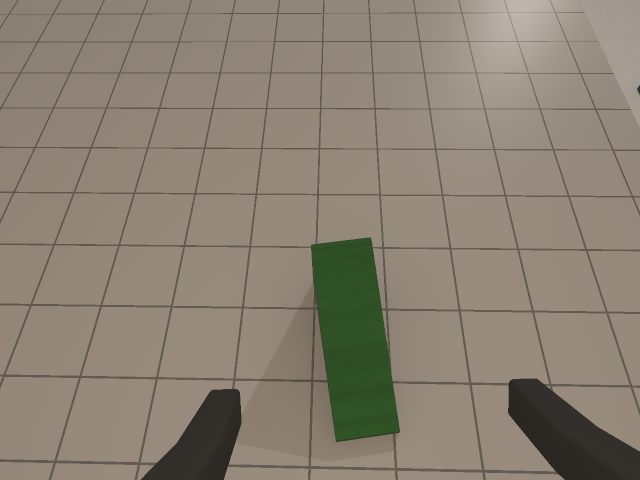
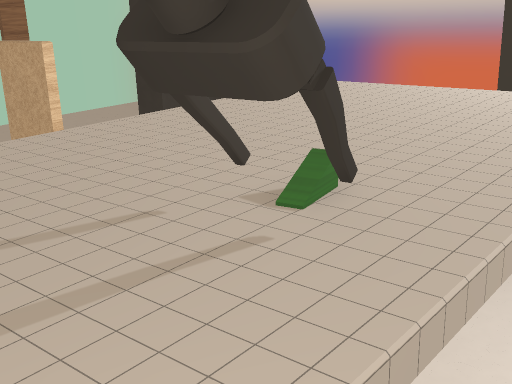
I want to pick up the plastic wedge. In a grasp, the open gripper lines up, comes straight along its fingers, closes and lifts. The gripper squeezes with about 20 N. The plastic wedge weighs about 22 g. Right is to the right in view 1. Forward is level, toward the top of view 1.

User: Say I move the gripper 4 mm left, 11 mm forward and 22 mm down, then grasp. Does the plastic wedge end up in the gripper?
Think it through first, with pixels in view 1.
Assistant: Open fingertips: (243, 389) and (471, 381)
Their height above the table: 8 mm
Way in: clear.
The fingers overlap it by 4 mm from their tips.
Width at the pads: 22 mm
Once gripped, the pads press on it head-on.
Weight: about 22 g
Center of mass: (349, 319)
The pads can hold that.
Answer: Yes
